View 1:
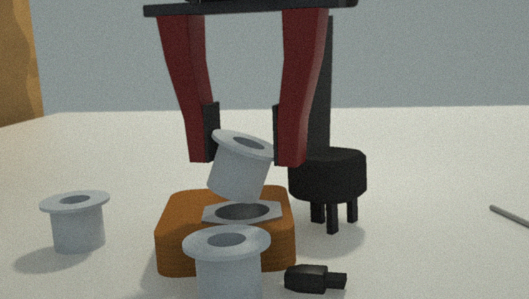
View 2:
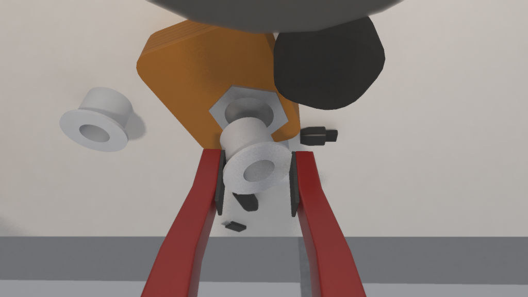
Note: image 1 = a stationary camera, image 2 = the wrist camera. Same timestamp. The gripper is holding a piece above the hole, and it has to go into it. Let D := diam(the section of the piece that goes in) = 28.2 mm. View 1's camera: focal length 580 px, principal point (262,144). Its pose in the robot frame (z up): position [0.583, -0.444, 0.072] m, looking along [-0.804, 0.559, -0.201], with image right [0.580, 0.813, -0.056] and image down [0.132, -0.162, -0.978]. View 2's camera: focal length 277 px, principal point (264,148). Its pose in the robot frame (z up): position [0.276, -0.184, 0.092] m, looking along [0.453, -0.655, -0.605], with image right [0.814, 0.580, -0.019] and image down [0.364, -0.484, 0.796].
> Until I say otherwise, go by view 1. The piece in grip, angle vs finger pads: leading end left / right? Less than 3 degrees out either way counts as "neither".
left
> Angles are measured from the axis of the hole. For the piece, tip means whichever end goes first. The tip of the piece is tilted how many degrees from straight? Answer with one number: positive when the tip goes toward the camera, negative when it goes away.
-3°
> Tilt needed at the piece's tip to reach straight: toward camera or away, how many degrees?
Toward, 3°
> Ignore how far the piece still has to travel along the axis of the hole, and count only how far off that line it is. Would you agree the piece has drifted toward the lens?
Yes
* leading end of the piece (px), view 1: (232,191)
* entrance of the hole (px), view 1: (242,210)
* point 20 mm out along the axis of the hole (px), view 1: (239,174)
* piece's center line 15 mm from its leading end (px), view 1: (241,164)
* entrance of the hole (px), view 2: (249,116)
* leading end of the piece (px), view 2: (243,136)
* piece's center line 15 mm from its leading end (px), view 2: (251,154)
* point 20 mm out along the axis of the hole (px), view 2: (247,142)
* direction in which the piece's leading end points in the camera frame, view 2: [-0.34, -0.69, 0.64]
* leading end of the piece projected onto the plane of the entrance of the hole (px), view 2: (245,121)
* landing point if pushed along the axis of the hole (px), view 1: (234,213)
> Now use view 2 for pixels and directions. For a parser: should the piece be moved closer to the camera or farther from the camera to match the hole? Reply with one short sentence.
It should be moved closer to the camera.
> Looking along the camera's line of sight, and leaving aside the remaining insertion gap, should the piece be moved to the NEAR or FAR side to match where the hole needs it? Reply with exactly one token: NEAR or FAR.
NEAR
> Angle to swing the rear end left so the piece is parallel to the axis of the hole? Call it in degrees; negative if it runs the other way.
20
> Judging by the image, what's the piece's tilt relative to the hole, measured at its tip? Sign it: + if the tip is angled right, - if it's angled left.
-20°
